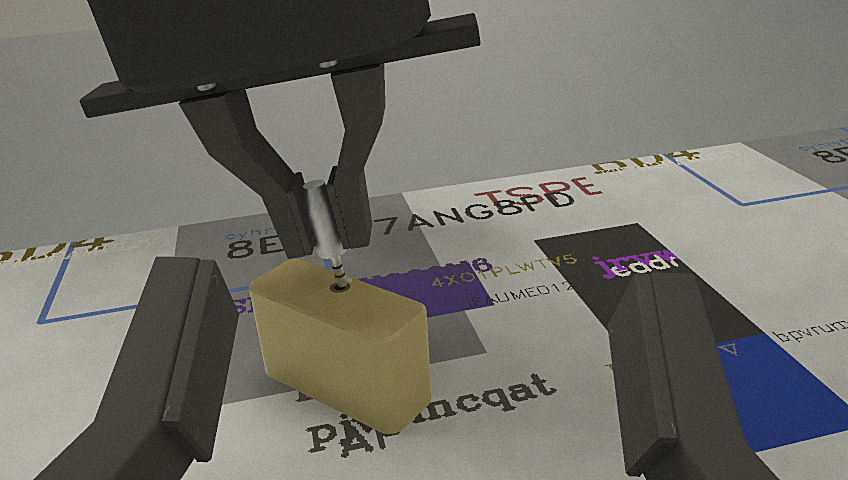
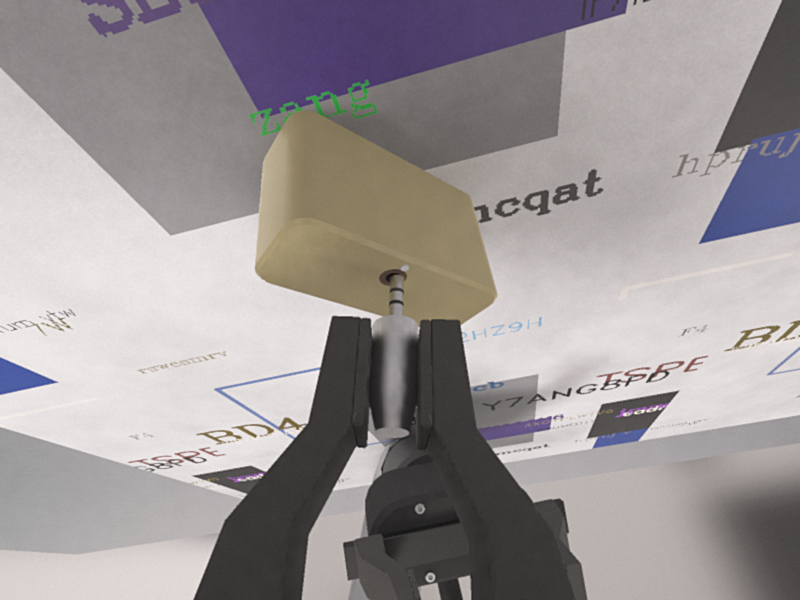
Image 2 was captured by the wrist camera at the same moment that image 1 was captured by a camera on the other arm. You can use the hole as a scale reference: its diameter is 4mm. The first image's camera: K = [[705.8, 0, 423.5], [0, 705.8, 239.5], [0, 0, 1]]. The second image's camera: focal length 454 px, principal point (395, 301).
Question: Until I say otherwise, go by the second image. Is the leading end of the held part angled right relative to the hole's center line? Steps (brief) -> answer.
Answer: Leading end at (397, 277)
30 mm back along its center line: (393, 392)
If it were straight, that would be at (412, 392)
The difference has a component of 18.9 px left
At about 4.76 px/mm, that's 18.9 / 4.76 = 4.0 mm
Its back end leans asin(4.0 / 30) = 8° that way, so its leading end points right
=> Yes
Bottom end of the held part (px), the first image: (342, 285)
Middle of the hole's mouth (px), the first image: (339, 287)
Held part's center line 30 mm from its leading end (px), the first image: (320, 207)
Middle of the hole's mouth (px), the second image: (393, 277)
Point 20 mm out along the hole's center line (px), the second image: (402, 349)
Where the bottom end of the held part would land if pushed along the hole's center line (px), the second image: (397, 276)
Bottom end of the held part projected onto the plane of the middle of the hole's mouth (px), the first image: (342, 286)

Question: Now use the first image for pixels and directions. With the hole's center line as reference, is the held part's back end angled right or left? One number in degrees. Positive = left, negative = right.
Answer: 8

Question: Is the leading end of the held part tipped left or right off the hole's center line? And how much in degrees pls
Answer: Right, 8°
